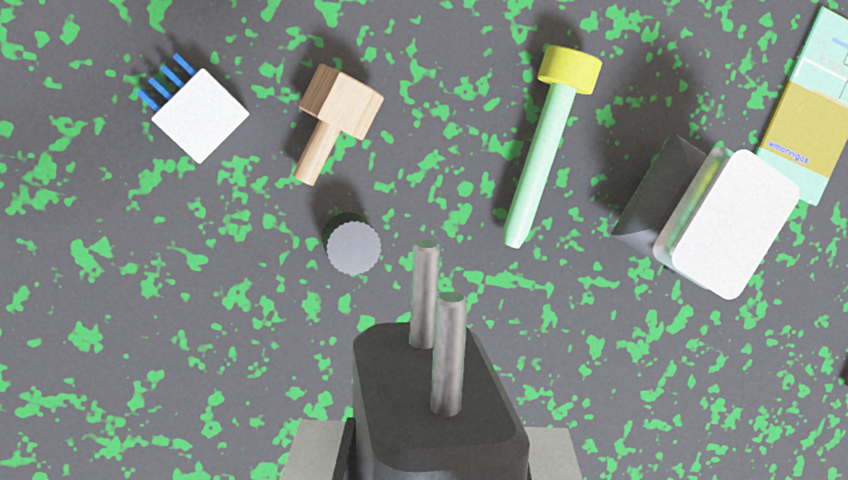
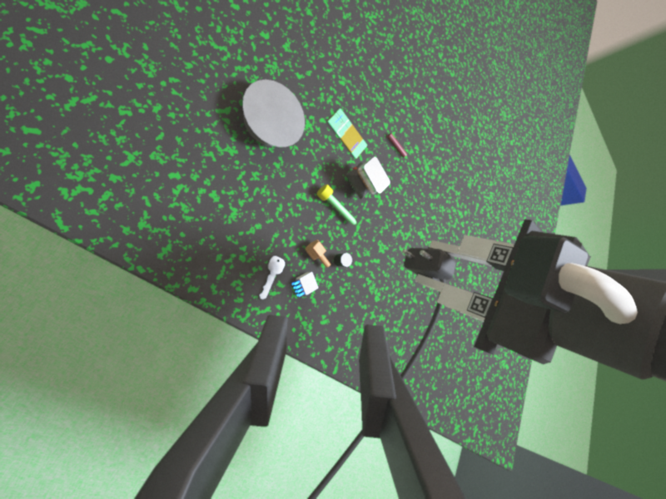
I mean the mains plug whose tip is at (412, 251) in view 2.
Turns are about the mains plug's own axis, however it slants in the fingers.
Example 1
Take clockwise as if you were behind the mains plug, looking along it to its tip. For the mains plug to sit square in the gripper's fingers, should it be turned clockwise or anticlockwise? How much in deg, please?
12° anticlockwise

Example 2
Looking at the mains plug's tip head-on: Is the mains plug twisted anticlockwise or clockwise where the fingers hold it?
Anticlockwise
